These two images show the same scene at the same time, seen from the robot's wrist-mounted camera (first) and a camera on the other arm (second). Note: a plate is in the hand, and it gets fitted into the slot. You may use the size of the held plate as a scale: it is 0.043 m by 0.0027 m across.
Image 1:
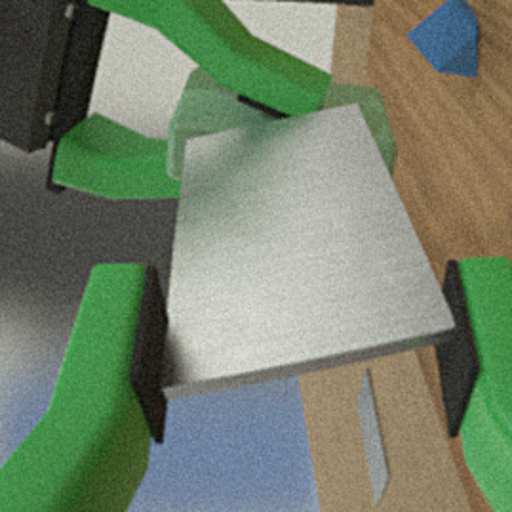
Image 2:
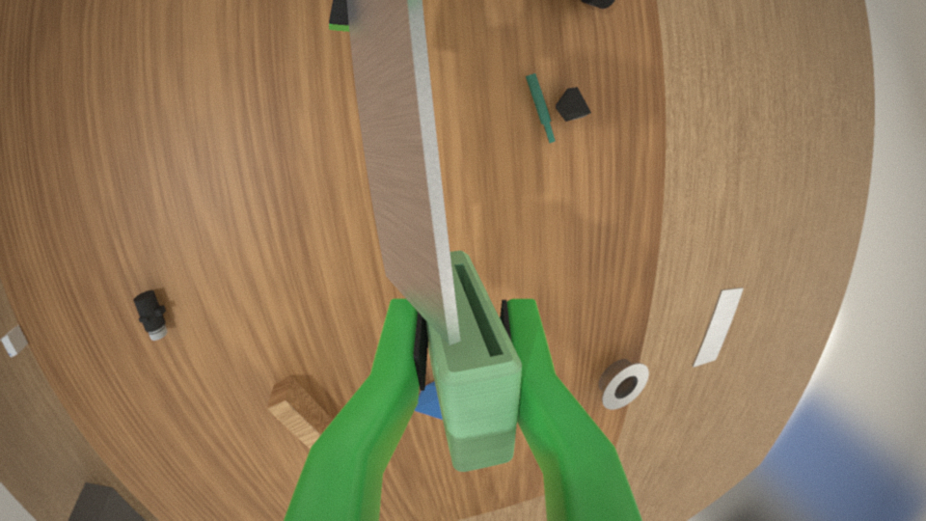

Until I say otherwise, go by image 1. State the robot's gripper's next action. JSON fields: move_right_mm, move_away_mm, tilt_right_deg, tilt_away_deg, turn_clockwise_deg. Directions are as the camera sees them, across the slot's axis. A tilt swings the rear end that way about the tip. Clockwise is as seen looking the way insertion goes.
{"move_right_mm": -0.6, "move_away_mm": 15.4, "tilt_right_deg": -5, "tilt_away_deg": 1, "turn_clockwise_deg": 18}

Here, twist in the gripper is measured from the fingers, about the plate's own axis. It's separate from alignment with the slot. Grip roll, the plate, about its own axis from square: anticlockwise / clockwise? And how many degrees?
Anticlockwise, 9.9°
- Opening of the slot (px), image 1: (265, 176)
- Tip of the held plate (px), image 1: (272, 125)
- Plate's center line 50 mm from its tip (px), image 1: (288, 232)
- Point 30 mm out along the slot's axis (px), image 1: (260, 240)
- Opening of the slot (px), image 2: (474, 301)
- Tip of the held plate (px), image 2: (416, 303)
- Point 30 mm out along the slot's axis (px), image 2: (469, 192)
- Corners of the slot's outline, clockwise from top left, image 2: (453, 264), (463, 263), (503, 354), (490, 356)
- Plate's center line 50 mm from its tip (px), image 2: (385, 102)
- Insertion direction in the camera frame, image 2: [0.05, 0.88, 0.47]
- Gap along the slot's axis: 2.2 mm
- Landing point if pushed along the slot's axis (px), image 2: (417, 310)
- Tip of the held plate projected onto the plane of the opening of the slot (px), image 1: (272, 122)

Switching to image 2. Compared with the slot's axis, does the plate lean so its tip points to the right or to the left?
Right
